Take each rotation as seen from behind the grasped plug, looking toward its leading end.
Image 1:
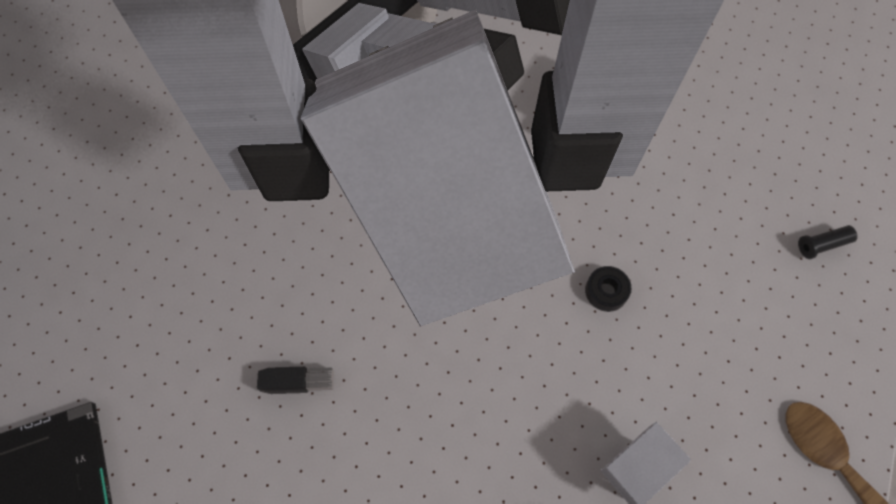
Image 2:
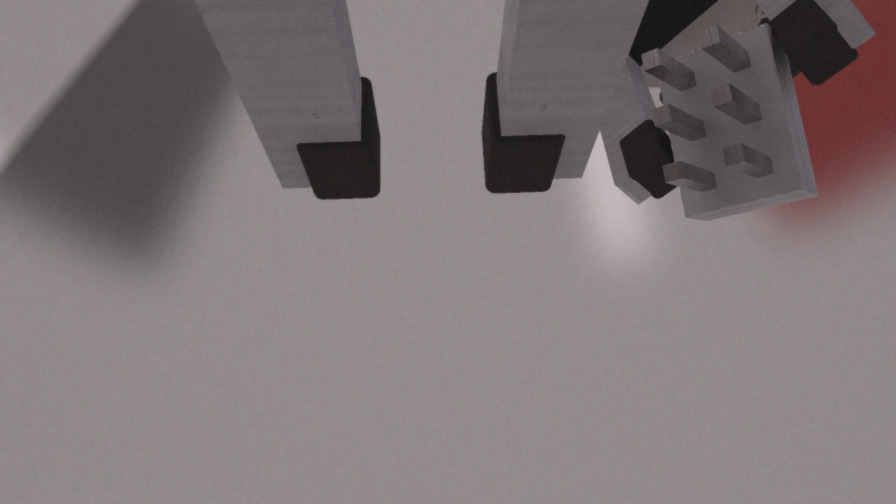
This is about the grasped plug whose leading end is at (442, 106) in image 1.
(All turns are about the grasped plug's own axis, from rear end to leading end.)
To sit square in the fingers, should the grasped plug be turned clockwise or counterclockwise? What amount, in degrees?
clockwise, 22°
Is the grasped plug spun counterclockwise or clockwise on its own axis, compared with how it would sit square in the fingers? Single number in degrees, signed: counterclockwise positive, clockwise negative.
22
